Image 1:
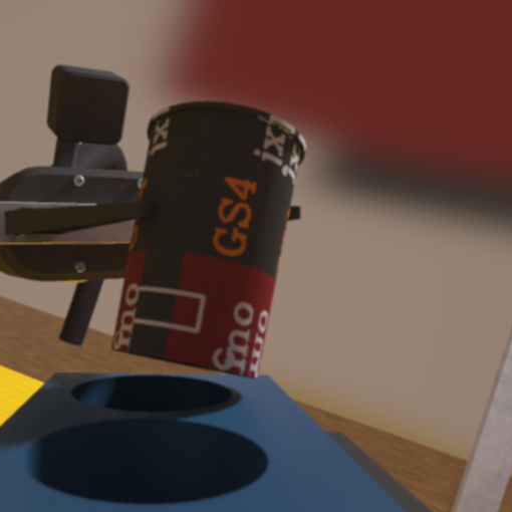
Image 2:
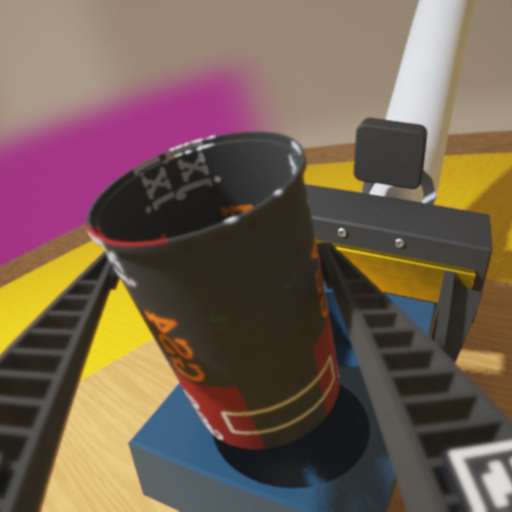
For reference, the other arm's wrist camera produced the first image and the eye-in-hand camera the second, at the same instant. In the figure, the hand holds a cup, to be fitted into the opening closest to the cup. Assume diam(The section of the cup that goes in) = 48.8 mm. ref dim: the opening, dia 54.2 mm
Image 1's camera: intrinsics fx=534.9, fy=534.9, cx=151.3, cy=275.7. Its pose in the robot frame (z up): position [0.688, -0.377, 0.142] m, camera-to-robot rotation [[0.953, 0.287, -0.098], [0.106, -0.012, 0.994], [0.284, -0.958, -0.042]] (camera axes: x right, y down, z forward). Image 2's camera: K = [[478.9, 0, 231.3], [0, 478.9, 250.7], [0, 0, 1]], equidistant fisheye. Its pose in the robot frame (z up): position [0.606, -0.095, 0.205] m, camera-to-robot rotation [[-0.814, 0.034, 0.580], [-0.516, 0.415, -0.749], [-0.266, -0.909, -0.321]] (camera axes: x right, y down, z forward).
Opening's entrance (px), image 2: (291,423)
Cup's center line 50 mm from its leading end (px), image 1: (210,220)
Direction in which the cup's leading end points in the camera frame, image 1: [-0.20, 0.97, -0.17]
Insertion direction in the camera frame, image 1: [-0.01, 1.00, 0.01]
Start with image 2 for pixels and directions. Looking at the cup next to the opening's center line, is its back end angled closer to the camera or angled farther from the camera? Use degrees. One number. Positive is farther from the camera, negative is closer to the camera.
-7
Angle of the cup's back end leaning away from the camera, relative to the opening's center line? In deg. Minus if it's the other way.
-7
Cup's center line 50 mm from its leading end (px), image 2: (225,273)
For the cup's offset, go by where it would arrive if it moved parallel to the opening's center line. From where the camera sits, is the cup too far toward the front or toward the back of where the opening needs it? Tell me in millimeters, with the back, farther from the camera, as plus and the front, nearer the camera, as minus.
+6.9 mm
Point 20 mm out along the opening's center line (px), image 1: (152,331)
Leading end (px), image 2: (267,388)
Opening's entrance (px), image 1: (151,390)
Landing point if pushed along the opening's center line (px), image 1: (182,393)
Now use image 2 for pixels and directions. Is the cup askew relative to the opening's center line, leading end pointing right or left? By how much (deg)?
Right, 14°
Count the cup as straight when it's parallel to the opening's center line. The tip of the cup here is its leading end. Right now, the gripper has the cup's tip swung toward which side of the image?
Right
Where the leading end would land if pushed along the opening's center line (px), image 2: (267,408)
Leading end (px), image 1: (183,364)
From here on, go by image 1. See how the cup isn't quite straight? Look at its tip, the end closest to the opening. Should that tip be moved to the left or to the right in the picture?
Right
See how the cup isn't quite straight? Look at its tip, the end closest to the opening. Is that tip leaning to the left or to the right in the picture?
Left
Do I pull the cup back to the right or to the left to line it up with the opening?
left
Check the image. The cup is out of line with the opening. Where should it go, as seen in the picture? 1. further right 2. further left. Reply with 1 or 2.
2
